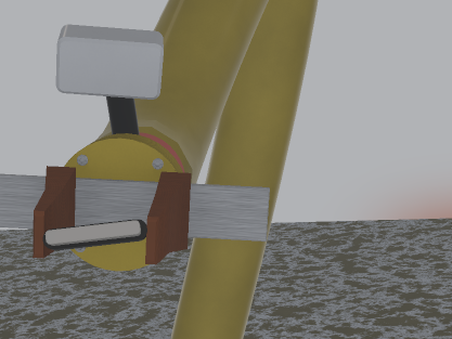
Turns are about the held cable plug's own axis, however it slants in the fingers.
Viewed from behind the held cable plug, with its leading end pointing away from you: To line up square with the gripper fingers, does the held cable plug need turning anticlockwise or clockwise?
Anticlockwise
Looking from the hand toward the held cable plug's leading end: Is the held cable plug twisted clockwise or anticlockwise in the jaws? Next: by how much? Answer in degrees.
Clockwise, 9.8°
